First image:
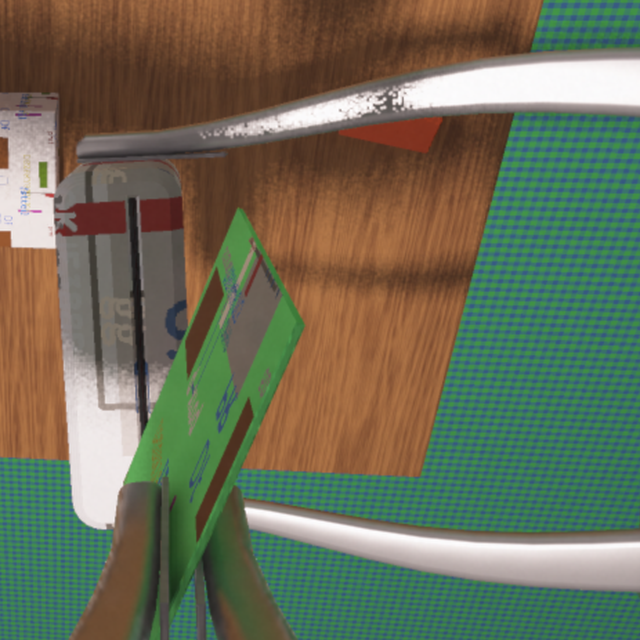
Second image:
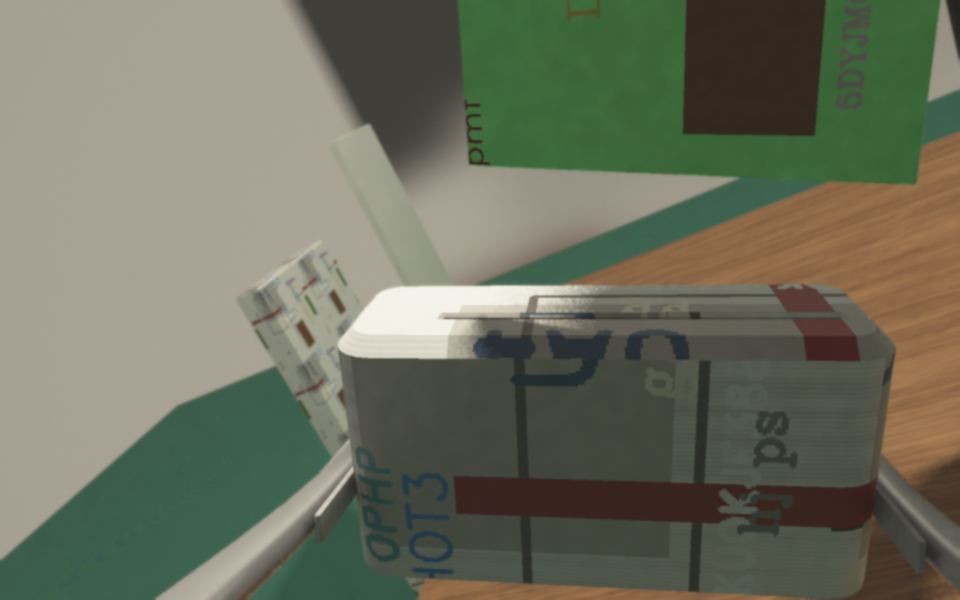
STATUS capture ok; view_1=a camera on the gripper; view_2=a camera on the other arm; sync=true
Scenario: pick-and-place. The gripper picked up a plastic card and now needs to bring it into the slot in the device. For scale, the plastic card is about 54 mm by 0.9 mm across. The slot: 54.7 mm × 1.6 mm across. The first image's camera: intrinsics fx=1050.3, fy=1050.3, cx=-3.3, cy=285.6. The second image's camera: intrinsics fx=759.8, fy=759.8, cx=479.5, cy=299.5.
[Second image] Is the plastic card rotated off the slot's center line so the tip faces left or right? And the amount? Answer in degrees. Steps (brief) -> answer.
Tip at (659,173)
10 mm back along its center line: (660,87)
If it were straight, that would be at (661,87)
The difference has a component of 0.8 px left
At about 8.89 px/mm, that's 0.8 / 8.89 = 0.1 mm
Its back end leans asin(0.1 / 10) = 1° that way, so its tip points right
Answer: right, 1 degree
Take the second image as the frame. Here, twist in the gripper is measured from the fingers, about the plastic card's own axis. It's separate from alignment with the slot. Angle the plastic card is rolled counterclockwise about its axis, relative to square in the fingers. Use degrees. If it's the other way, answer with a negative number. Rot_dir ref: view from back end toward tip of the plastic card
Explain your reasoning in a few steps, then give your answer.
Across its tip, its midline runs from (479,166) to (901,183)
Square in the fingers, that would run from (450,180) to (889,166)
So it's rolled about 23° clockwise
Answer: -23
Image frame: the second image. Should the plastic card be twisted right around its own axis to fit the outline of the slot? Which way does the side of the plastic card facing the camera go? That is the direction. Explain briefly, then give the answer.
Across its tip, its midline runs from (479,166) to (901,183)
Matched to the slot, that would run from (449,181) to (887,165)
So it's rolled about 24° left
Answer: yes
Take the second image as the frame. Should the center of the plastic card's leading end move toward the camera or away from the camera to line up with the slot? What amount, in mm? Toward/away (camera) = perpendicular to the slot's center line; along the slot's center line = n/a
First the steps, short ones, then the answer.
The second image: tip at (659,173), slot at (634,315)
The first image: tip at (181,349), slot at (139,335)
Let g be the gap along the axis, d the offset away from the second image's camera, and s the offset to the right in the second image
s ≈ 2.7 mm
In the second image it looks 17.1 mm out along the axis: 0.93 g + 0.36 d = 17.1
In the first image it looks 7.6 mm across the axis (right is positive): -1.0 d - 0.1 s = 7.6
Solving: g = 21.4 mm, d = -7.9 mm
Answer: away, 7.9 mm
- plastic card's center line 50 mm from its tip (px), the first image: (185,446)
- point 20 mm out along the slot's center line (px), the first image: (136,360)
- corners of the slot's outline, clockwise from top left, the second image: (448,313), (834,313), (838,317), (446,318)
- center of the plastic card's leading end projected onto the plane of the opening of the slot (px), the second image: (655,337)
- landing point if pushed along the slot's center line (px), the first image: (179,323)
